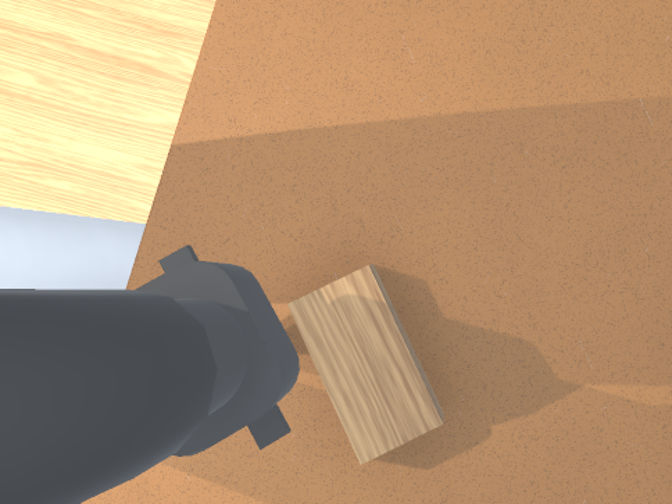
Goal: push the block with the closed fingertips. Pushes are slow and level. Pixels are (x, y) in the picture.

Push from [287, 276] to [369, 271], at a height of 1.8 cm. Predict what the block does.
It slides, and turns clockwise by about 15° (seen from above).

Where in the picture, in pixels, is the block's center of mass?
[367, 359]

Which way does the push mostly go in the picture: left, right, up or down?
right
